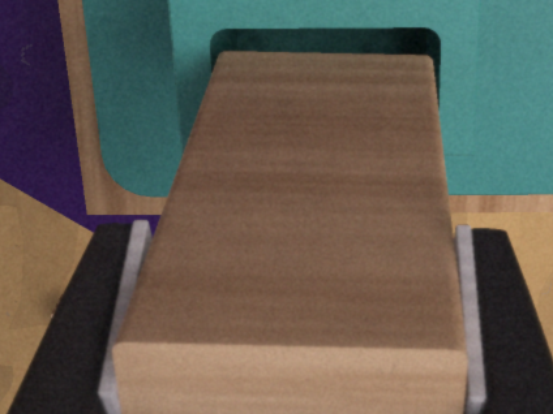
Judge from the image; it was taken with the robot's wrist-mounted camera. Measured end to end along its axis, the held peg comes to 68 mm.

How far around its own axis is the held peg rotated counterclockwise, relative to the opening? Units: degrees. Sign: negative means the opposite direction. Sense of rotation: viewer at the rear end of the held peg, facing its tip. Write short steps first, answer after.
Across its tip, its midline runs from (219, 88) to (431, 93)
Matched to the opening, that would run from (220, 91) to (431, 91)
So it's rolled about 1° clockwise
Final answer: -1
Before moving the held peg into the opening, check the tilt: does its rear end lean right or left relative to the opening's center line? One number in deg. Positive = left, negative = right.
0
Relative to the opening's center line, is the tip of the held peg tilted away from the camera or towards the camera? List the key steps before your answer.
If it were straight, the held peg would be seen about 20° from end-on
It's seen about 26° from end-on
Its rear end leans 26 - 20 = 6° away from the camera, so its tip points towards the camera
Final answer: Towards
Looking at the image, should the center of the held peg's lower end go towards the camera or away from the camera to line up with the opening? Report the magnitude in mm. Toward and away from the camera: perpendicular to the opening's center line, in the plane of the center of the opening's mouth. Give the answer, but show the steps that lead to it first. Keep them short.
Tip at (325, 91), opening at (326, 76)
Gap along the axis ≈ 2.2 mm
Pushed straight in, it lands at (325, 86)
Its miss has a component of 9.7 px away from the camera
Scale that way ≈ 5.9 px/mm
Offset = 9.7 / 5.9 = 1.6 mm
Final answer: 1.6 mm towards
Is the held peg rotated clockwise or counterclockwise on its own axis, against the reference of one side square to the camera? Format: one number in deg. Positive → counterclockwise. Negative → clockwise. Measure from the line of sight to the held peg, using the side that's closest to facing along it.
6
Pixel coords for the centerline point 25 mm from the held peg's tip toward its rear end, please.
(316, 171)
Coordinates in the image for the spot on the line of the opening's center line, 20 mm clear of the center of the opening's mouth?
(321, 122)
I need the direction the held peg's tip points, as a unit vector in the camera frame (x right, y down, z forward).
[0.02, -0.50, 0.87]
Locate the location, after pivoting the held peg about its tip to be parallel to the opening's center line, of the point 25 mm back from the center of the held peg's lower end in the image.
(319, 153)
